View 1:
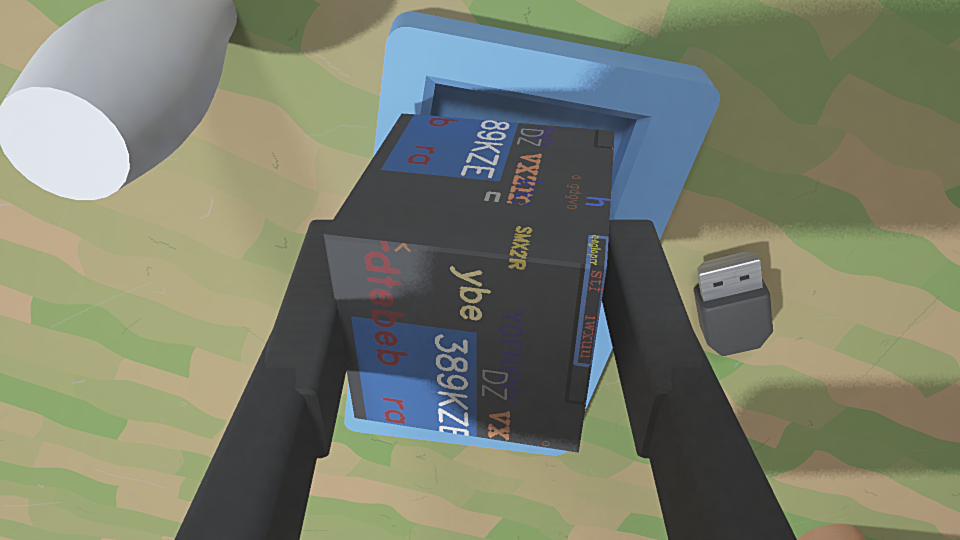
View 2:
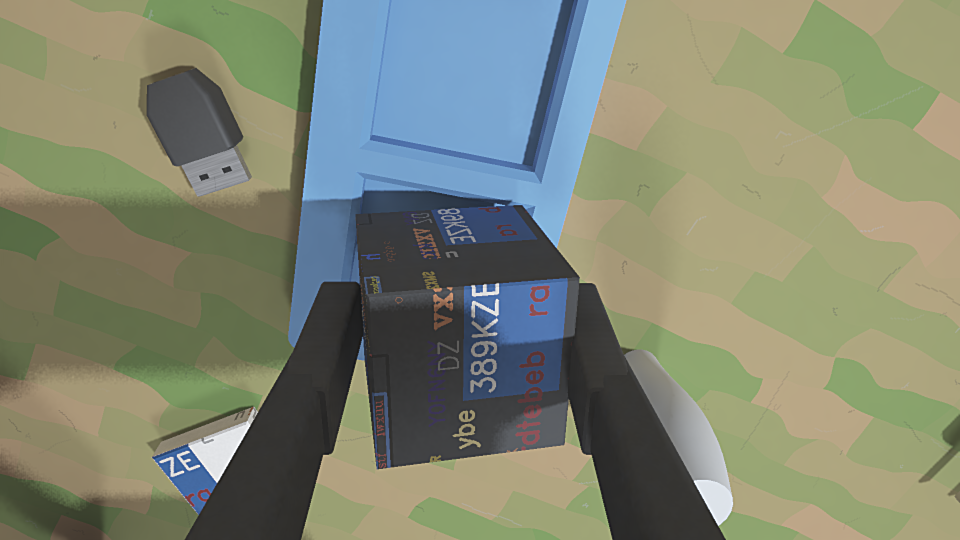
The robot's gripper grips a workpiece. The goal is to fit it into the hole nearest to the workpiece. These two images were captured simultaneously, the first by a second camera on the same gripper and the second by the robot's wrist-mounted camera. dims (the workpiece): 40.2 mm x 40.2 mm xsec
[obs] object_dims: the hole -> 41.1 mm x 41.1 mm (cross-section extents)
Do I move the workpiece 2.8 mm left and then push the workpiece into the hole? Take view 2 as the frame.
Not yet. Swing the workpiece's tail end 11 degrees left, pivoting on its leading end. Roll it 11 degrees clockwise, as seen from its tail end. Then make that move, and slide it straight in.
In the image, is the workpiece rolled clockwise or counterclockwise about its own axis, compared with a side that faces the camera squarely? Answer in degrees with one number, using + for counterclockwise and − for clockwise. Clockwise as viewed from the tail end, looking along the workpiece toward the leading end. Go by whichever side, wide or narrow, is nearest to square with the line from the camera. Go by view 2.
-18
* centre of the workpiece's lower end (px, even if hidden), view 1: [503, 211]
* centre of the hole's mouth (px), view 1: [515, 194]
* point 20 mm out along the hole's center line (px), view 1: [520, 249]
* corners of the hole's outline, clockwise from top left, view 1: [434, 87], [638, 124], [581, 282], [407, 255]
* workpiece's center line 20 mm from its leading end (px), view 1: [486, 270]
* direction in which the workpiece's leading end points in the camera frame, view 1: [0.19, -0.60, 0.78]
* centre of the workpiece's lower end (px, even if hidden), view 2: [440, 284]
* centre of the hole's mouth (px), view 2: [430, 270]
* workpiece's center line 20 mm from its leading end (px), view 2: [455, 323]
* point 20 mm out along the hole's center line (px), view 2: [427, 306]
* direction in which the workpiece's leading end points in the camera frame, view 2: [-0.21, -0.42, 0.89]
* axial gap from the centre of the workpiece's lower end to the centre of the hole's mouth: 7.3 mm
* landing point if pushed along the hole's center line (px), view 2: [441, 271]
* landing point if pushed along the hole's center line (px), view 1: [502, 192]
